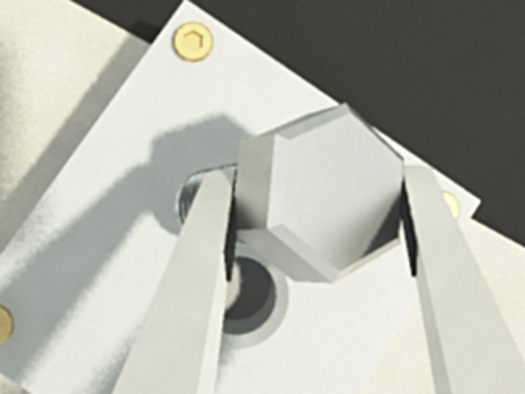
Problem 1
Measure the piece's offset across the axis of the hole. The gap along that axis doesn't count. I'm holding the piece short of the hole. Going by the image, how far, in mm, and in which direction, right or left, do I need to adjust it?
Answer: 4.8 mm, right
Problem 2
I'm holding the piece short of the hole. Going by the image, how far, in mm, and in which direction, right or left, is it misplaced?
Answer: 4.8 mm, left
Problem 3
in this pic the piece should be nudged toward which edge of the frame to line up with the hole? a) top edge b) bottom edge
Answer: b
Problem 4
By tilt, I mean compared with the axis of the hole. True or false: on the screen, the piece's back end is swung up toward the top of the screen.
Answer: True
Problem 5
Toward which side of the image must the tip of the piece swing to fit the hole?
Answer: Right
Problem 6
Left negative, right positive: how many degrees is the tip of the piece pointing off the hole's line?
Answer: -26°
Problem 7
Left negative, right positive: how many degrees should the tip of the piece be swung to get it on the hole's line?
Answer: 26°
